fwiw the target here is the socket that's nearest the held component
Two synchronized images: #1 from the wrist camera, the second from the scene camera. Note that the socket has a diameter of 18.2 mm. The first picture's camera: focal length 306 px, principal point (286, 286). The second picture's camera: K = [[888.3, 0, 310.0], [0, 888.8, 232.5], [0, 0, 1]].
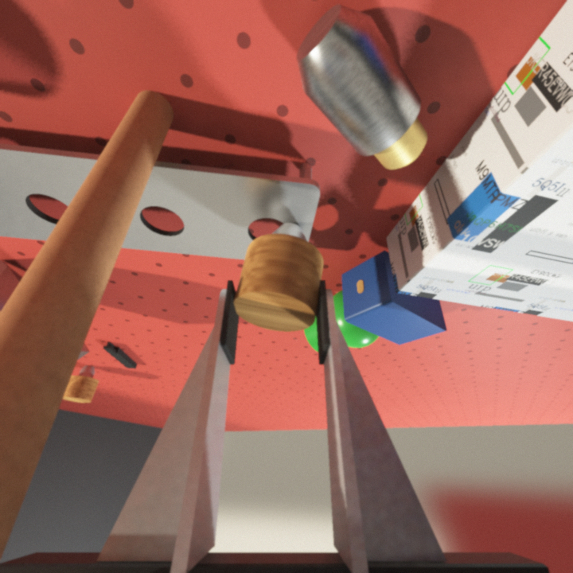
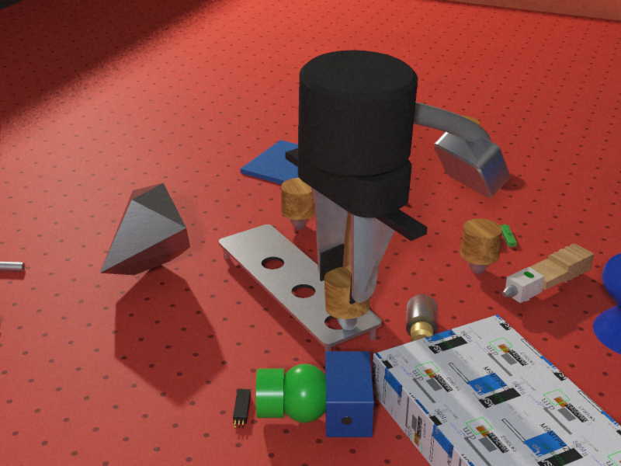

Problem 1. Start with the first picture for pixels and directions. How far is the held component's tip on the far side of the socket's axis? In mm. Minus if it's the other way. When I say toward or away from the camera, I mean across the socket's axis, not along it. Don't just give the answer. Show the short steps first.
The first picture: leading end at (290, 231), socket at (268, 232)
The second picture: leading end at (348, 326), socket at (337, 322)
Let g be the gap along the axis, d the offset away from the first picture's camera, and s the offset to the right in the first picture
s ≈ 9.6 mm
In the first picture it looks -1.8 mm out along the axis: 0.75 g + 0.66 d - 0.03 s = -1.8
In the second picture it looks -3.0 mm out along the axis: 0.8 g - 0.36 d - 0.49 s = -3.0
Solving: g = 0.7 mm, d = -3.1 mm
=> -3.1
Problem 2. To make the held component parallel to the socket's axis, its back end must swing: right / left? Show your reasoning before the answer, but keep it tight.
Leading end at (290, 231)
30 mm back along its center line: (278, 289)
If it were straight, that would be at (287, 290)
The difference has a component of 9.0 px left
At about 2.65 px/mm, that's 9.0 / 2.65 = 3.4 mm
Its back end leans asin(3.4 / 30) = 7° that way, so its leading end points right
=> Right
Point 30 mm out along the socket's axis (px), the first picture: (262, 291)
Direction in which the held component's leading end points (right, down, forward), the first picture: [0.16, -0.84, 0.53]
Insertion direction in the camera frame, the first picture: [0.05, -0.85, 0.53]
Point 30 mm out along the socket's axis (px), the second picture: (337, 287)
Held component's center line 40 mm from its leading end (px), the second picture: (345, 277)
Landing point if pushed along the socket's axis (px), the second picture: (348, 327)
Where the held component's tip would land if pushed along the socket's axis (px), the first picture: (290, 229)
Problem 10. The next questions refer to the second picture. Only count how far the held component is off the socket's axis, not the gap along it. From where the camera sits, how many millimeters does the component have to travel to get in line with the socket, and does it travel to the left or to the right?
8.2 mm, to the left
